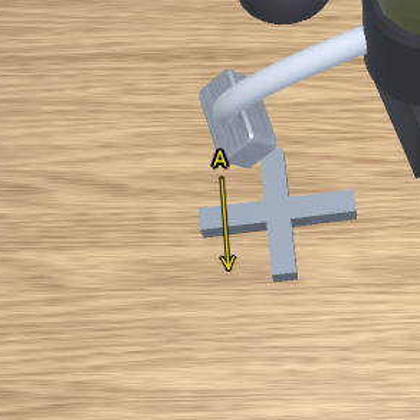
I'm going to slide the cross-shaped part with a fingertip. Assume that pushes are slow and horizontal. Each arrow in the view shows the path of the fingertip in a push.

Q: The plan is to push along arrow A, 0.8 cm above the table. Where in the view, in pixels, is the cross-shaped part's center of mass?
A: [278, 213]

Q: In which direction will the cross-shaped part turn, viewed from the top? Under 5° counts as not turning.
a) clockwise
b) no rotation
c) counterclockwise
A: c
